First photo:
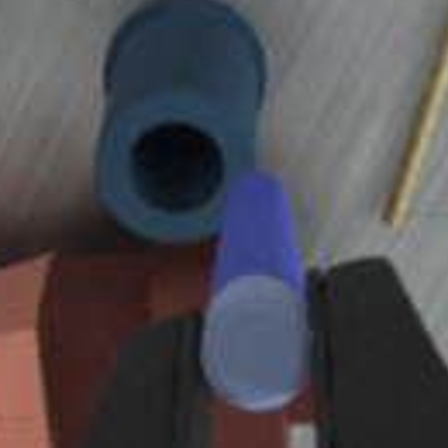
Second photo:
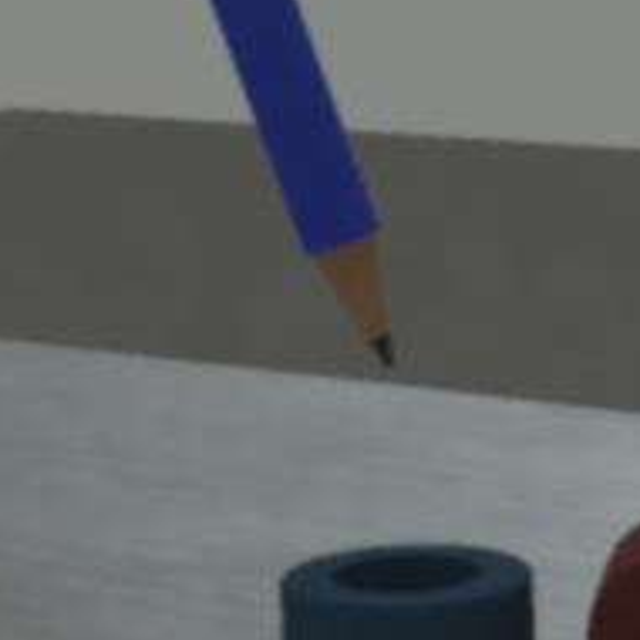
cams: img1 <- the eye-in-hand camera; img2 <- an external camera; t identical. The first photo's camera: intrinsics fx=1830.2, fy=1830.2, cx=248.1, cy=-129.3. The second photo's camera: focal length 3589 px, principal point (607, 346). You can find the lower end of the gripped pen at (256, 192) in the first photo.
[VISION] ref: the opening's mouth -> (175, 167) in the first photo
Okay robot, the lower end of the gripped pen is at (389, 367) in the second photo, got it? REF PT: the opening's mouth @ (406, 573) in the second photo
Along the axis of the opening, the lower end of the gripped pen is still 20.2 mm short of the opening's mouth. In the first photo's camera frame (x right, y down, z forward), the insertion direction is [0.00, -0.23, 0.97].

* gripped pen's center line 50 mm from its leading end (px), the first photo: (257, 226)
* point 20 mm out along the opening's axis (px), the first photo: (169, 216)
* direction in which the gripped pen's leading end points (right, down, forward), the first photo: [0.00, 0.09, 1.00]
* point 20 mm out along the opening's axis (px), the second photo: (399, 394)
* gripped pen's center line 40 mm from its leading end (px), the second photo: (264, 30)
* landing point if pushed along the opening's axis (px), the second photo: (397, 542)
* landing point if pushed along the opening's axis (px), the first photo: (256, 144)
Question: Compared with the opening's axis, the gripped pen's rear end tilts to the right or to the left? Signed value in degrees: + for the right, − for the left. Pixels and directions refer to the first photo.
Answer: -1
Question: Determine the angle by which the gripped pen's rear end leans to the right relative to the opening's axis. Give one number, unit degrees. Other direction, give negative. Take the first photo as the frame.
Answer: -1
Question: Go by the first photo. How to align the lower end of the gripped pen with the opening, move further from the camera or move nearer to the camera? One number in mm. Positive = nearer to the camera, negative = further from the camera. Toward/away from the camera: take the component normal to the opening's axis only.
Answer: -5
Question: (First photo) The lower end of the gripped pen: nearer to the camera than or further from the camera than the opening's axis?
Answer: nearer
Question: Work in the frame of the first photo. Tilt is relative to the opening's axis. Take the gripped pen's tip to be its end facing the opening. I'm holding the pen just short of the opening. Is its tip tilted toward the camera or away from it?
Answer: Away from the camera.
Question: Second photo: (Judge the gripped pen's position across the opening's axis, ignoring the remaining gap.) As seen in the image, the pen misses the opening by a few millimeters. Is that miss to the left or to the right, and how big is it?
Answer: To the left, 1 mm
